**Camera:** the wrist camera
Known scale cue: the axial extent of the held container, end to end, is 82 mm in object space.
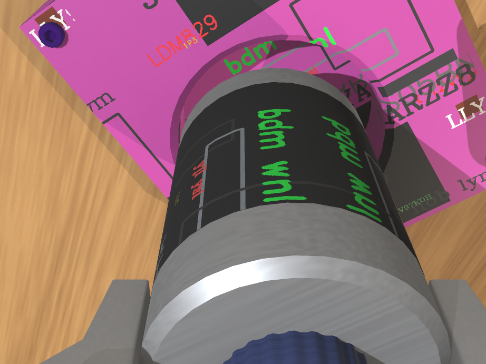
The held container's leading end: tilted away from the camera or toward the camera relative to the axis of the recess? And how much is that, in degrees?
0°

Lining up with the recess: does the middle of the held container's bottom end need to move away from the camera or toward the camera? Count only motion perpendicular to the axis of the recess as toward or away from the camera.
Away

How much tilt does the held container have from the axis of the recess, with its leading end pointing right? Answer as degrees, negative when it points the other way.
0

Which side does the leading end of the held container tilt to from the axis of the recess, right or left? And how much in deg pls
0°
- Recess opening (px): (281, 143)
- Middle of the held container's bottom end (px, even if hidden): (272, 152)
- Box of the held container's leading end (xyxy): [188, 73, 356, 219]
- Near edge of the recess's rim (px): (270, 43)
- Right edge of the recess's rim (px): (386, 131)
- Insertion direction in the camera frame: [0.00, -0.53, 0.85]
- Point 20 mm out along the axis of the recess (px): (287, 185)
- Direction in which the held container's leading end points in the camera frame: [0.00, -0.53, 0.85]
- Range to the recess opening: 15.0 cm
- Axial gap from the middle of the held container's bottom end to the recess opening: 7.3 mm
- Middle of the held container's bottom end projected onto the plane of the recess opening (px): (270, 138)
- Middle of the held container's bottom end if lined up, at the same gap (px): (283, 157)
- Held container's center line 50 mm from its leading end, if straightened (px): (286, 292)
